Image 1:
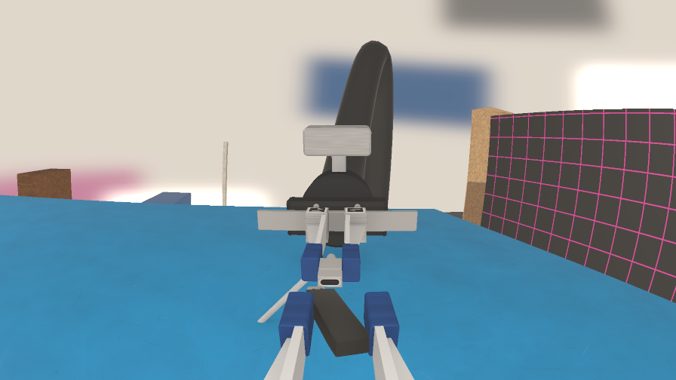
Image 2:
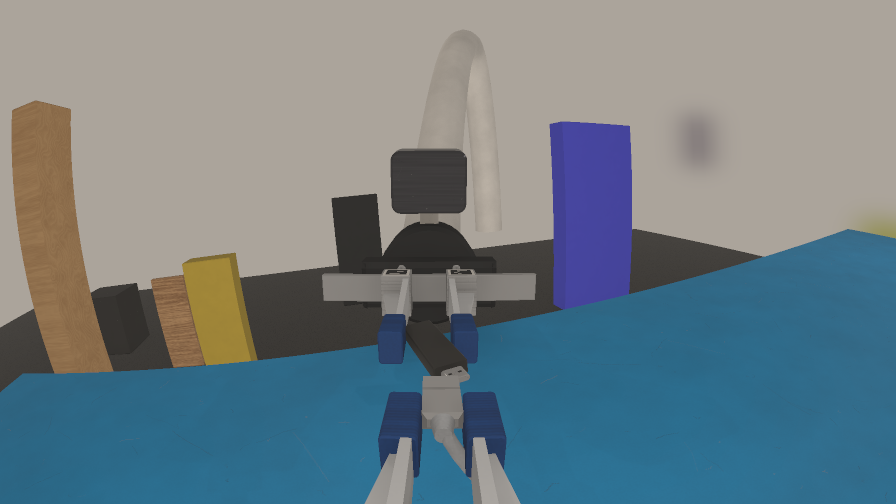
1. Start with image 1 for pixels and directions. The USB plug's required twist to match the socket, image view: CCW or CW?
CCW
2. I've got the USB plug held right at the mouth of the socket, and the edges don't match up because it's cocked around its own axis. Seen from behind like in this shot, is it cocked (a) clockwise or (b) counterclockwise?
a
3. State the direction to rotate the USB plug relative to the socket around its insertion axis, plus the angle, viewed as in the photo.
counterclockwise, 7°
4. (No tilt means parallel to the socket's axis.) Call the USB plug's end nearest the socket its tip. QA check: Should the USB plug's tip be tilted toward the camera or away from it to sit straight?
The tip should be tilted 5° toward the camera.
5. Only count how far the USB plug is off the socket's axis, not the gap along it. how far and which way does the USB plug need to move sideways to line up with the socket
6 mm right
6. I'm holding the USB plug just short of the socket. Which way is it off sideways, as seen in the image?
Left.
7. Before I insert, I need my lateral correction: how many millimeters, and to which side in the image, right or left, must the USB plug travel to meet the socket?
6 mm, right
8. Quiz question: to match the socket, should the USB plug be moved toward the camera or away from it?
Toward it
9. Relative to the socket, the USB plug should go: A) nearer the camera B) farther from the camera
A
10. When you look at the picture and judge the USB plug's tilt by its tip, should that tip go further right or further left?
The tip should go further right.
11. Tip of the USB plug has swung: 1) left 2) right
1
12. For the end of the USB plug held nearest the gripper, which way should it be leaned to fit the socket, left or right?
left
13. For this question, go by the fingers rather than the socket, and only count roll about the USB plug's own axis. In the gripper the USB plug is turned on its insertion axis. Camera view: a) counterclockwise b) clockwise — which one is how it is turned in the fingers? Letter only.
b
